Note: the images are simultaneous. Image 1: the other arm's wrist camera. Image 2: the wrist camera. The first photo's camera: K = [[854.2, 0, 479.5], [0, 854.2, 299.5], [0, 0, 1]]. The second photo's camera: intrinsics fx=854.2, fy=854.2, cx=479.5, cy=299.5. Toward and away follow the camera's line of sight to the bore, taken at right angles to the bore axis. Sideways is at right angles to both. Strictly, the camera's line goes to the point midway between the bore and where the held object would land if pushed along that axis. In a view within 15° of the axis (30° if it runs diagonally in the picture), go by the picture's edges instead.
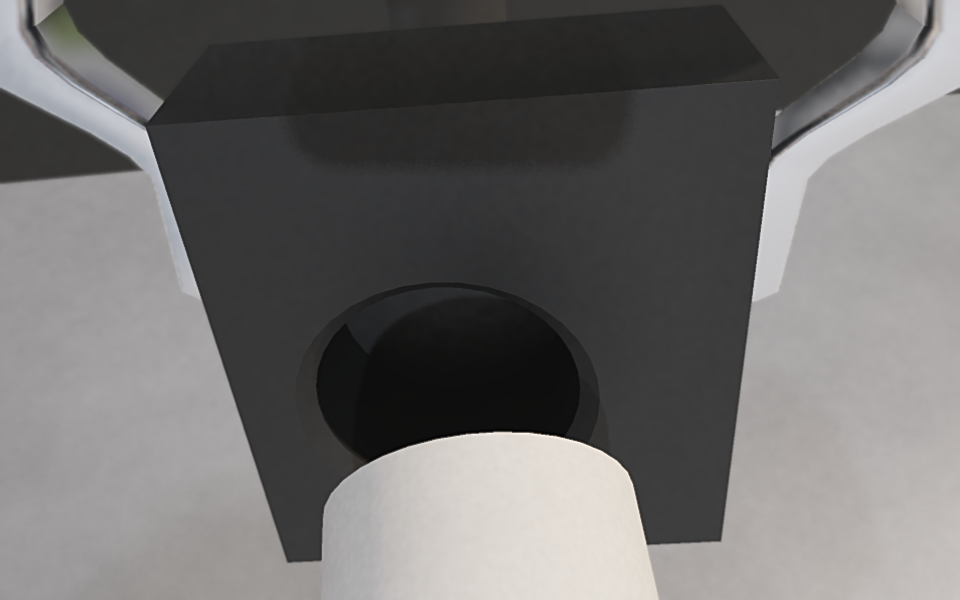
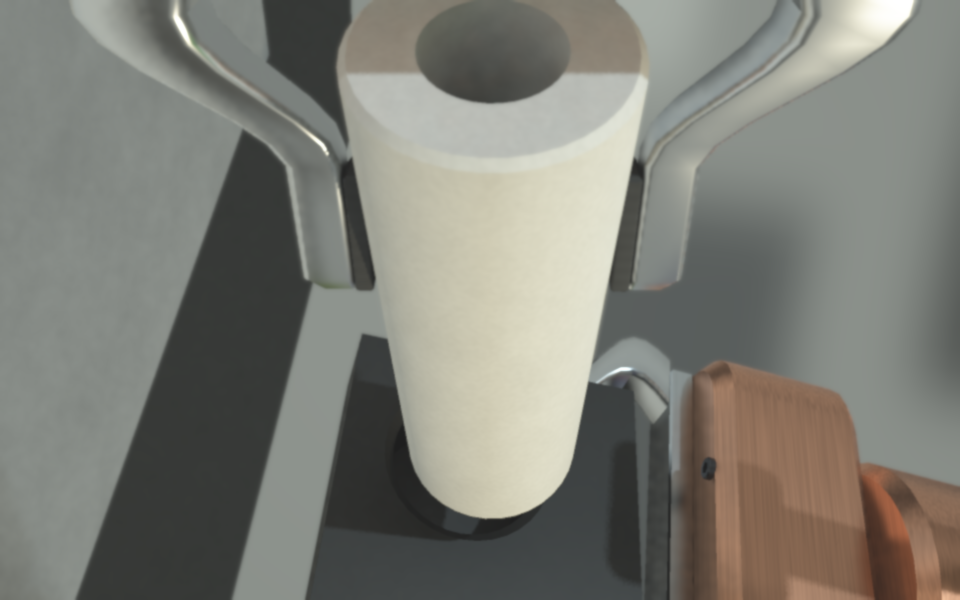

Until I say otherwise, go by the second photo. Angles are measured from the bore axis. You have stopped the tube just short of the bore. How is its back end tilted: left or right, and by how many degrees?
Left, 12.4°
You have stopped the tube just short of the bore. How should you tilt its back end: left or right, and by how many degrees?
Right, 12.4°
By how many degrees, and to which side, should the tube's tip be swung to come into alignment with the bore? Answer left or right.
12.4 degrees, left
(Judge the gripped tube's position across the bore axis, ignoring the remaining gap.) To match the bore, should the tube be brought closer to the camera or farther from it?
Farther
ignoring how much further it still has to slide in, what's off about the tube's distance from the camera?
it's too close
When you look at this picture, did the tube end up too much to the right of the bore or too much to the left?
right
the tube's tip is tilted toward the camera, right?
no
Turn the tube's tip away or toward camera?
toward
